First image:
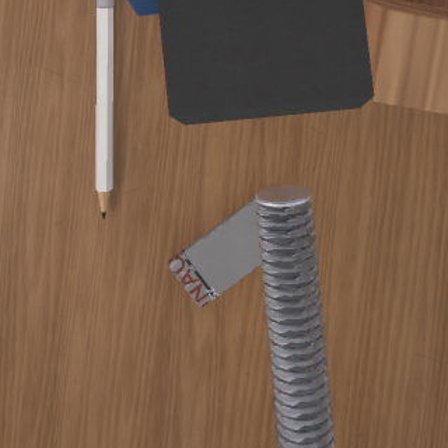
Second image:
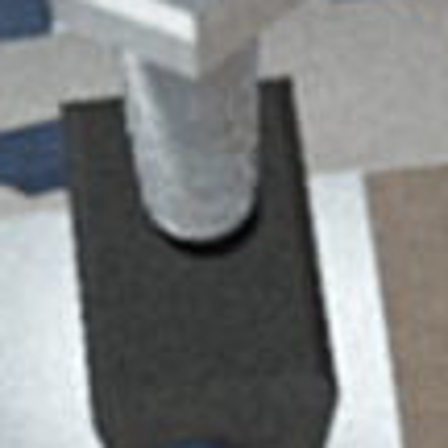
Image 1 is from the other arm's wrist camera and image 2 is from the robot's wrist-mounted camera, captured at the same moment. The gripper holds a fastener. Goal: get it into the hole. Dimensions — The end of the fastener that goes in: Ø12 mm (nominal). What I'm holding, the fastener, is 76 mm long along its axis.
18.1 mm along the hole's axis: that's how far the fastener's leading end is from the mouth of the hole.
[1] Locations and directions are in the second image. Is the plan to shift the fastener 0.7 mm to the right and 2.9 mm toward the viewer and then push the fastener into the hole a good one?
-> Not yet. That move goes the wrong way. Shift the fastener 0.7 mm to the right and 2.9 mm away from the viewer. Then guide it straight in.
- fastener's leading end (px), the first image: [283, 193]
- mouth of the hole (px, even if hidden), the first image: [286, 102]
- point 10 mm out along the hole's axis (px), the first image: [291, 150]
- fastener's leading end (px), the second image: [198, 184]
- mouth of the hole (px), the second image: [206, 204]
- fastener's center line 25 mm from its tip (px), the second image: [192, 113]
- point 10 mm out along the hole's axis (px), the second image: [205, 179]
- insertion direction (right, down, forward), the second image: [0.09, 0.41, 0.91]
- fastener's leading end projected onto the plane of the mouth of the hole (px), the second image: [201, 229]
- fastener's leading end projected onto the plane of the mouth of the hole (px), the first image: [273, 104]
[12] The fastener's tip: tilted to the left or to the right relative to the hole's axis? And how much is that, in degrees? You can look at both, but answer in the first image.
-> right, 1°
